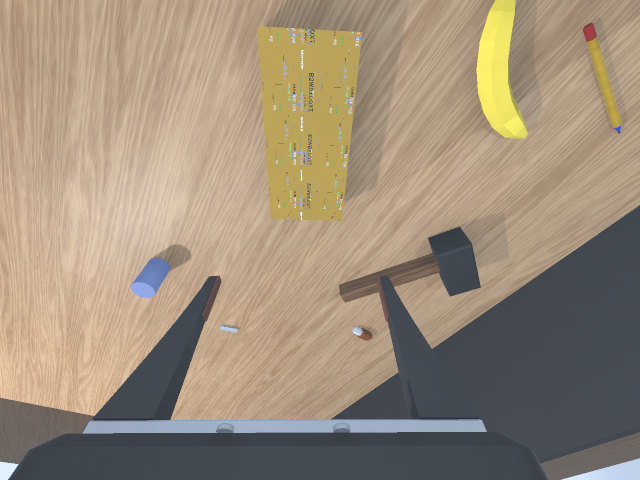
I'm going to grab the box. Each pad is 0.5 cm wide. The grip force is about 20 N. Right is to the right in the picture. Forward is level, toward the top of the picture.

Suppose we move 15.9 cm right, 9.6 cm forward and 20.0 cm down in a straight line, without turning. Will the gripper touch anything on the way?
No
